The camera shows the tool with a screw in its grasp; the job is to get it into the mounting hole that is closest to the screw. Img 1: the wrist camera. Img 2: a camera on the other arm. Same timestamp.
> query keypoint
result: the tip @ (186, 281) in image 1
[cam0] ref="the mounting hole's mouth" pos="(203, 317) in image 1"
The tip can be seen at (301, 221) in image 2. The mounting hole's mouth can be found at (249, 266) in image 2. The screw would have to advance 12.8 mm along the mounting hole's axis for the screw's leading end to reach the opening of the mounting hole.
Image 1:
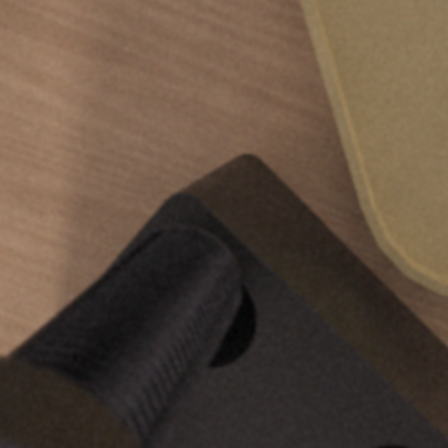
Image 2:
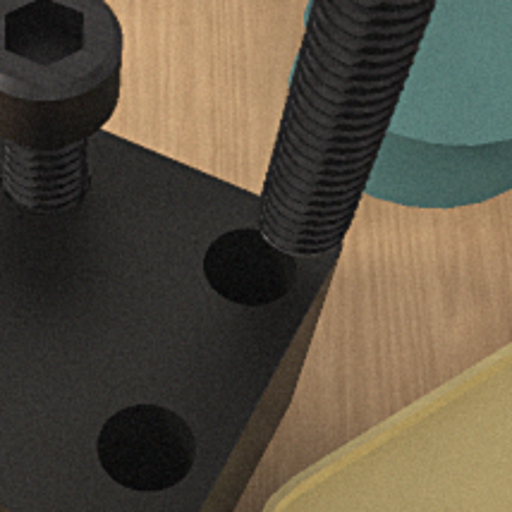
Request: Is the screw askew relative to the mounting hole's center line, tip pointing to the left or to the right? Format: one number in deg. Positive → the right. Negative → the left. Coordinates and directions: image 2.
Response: -1.5

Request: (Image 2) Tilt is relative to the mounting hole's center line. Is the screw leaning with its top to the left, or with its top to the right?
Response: Top to the right

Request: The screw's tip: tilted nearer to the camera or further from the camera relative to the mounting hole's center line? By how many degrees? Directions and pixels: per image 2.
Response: 2.4° further

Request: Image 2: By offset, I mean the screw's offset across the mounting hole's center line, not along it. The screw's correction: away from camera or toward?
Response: Toward the camera.

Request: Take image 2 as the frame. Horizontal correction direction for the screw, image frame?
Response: left

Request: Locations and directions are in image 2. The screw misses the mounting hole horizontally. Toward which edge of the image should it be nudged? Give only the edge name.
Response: left
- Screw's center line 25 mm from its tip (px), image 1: (156, 319)
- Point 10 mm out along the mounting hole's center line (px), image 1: (191, 331)
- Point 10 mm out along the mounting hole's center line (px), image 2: (256, 238)
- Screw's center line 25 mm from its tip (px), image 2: (327, 144)
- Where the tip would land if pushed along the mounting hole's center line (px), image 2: (291, 258)
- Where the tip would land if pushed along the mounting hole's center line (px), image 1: (202, 266)

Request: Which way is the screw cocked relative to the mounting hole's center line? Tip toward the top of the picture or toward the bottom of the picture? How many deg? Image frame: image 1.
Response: 0.0°
